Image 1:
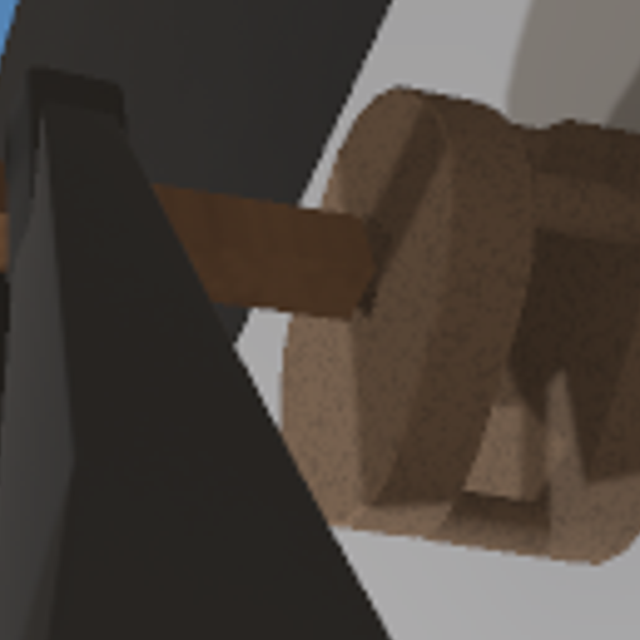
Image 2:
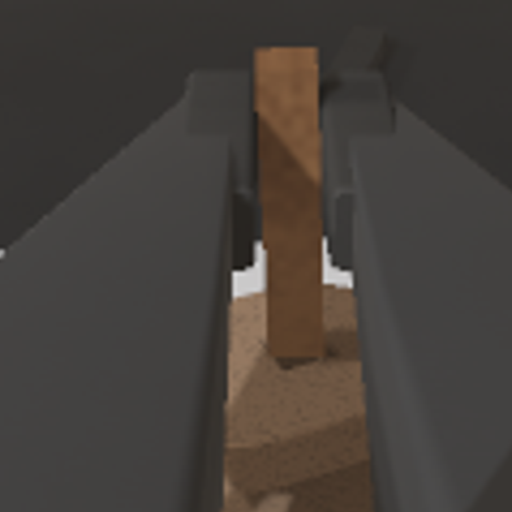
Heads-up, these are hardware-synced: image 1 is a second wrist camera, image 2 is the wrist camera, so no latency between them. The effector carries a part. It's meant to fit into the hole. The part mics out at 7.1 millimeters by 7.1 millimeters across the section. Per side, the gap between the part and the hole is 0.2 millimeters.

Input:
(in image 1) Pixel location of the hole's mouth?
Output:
(366, 264)

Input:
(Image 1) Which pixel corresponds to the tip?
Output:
(354, 268)

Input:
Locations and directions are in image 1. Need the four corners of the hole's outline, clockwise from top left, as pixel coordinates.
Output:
(363, 215), (390, 240), (369, 315), (343, 287)

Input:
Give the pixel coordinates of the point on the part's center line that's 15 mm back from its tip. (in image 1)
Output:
(202, 245)

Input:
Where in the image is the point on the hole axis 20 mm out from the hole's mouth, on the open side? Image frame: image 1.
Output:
(164, 228)

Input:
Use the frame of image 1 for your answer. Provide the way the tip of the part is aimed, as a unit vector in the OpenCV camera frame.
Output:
[0.97, 0.16, 0.17]

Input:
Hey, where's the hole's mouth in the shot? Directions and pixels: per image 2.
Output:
(298, 346)

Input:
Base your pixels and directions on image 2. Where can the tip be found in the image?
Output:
(295, 341)

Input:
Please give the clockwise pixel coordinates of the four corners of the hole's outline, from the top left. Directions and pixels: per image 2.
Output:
(261, 339), (311, 326), (337, 353), (285, 368)

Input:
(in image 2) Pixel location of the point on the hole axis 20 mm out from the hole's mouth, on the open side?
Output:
(298, 211)

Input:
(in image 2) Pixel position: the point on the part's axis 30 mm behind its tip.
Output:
(288, 131)

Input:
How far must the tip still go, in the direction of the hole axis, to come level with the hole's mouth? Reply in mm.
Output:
1.1 mm

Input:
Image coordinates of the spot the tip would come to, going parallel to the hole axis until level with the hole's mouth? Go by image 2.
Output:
(295, 348)

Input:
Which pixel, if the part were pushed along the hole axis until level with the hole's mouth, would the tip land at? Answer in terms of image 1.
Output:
(365, 270)

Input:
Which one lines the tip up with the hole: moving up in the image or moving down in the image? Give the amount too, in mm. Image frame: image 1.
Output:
up, 0.6 mm

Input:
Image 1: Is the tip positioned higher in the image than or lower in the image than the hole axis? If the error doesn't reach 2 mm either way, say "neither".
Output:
neither

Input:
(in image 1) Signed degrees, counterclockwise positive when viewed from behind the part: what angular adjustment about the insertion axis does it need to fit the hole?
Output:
+25

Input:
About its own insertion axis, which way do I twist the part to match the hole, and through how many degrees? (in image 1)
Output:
Counterclockwise, through 25 degrees.
